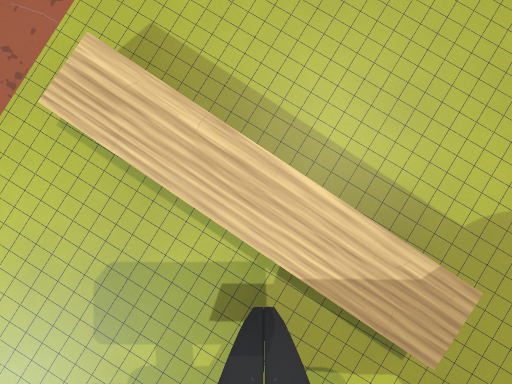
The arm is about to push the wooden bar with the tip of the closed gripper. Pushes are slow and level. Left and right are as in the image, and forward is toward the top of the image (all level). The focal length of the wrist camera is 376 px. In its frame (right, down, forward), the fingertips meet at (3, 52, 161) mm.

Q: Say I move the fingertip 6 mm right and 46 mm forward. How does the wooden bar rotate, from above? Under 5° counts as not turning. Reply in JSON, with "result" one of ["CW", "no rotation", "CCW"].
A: {"result": "CCW"}
